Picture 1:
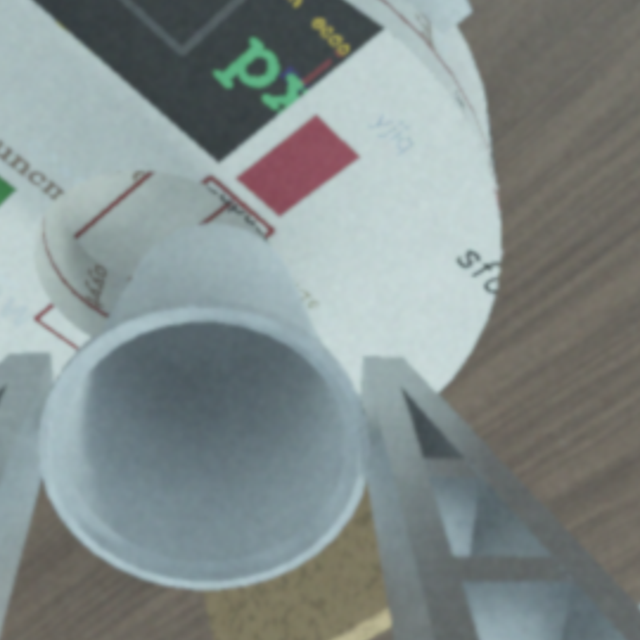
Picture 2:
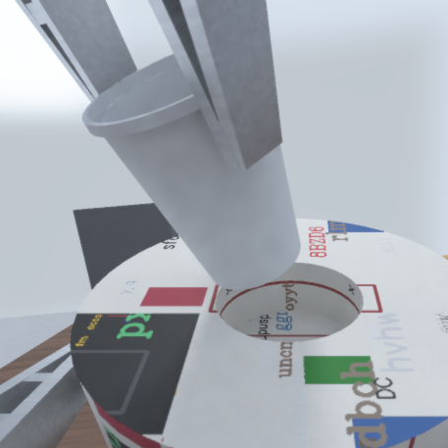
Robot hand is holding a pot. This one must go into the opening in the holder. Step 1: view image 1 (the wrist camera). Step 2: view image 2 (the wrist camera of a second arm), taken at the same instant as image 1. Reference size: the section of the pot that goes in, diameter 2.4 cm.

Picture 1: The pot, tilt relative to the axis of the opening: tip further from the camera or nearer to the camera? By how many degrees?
Further, 19°
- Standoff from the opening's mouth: 8.4 mm
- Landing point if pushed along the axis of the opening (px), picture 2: [257, 286]
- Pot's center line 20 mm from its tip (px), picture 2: [222, 185]
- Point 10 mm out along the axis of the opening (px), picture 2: [289, 261]
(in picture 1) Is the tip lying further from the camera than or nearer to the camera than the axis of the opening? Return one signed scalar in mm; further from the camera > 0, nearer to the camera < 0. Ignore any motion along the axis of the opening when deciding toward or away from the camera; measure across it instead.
-4.3
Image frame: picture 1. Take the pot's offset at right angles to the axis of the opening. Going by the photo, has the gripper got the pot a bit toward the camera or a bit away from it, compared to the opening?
A bit toward the camera, 4.3 mm.
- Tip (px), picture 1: [213, 302]
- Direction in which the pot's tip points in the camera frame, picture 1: [-0.02, -0.49, 0.87]
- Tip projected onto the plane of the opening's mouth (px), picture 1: [220, 265]
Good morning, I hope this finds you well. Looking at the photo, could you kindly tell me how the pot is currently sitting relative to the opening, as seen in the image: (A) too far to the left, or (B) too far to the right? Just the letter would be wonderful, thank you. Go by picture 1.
B
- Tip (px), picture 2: [255, 257]
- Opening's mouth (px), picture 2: [289, 297]
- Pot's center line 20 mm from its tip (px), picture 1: [210, 366]
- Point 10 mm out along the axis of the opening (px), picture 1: [145, 318]
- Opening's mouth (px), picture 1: [155, 273]
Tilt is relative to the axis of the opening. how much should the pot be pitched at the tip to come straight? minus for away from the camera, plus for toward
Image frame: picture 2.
+8°
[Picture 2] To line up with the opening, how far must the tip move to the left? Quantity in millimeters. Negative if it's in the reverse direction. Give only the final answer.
-8.3
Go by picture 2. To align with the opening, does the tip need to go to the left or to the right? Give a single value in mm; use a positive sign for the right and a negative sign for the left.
+8.3
